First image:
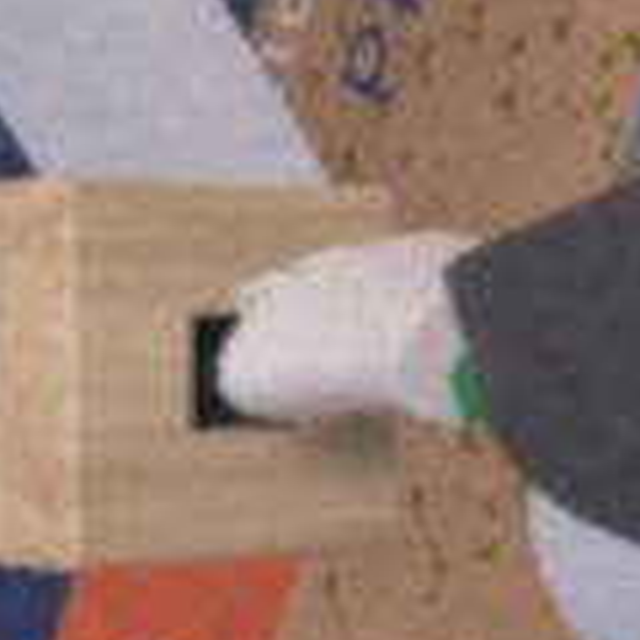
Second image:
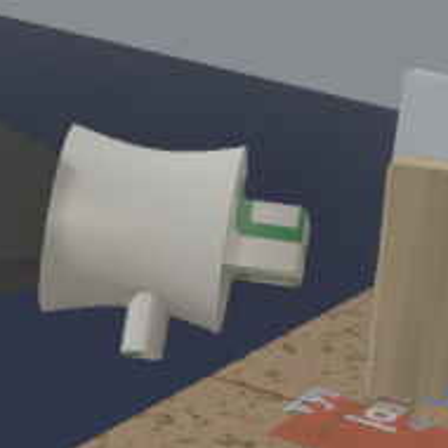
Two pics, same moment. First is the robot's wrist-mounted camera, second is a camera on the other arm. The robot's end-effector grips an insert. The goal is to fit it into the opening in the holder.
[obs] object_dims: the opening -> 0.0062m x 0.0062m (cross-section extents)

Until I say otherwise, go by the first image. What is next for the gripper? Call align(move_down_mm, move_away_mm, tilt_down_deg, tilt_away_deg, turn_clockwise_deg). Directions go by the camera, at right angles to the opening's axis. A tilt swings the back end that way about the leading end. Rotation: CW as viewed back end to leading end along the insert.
align(2.5, 1.1, 0, 1, 20)

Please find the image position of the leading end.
(296, 324)

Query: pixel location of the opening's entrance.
(241, 371)

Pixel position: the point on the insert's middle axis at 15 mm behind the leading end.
(464, 324)

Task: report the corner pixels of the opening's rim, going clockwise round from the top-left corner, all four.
(189, 313), (291, 313), (292, 428), (190, 431)

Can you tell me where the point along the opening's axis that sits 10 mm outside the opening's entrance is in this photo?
(348, 372)

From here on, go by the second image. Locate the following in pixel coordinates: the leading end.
(303, 248)

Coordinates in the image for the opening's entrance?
(381, 265)

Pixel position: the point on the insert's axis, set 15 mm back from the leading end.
(134, 226)

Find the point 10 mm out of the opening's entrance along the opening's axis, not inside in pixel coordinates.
(272, 253)

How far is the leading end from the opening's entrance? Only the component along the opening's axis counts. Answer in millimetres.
7.0 mm

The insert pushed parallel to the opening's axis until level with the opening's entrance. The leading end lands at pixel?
(381, 256)

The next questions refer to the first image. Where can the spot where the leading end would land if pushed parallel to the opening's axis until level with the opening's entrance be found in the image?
(222, 325)

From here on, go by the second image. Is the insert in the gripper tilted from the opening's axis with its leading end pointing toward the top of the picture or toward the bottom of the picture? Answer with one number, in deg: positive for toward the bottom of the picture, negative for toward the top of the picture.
+1
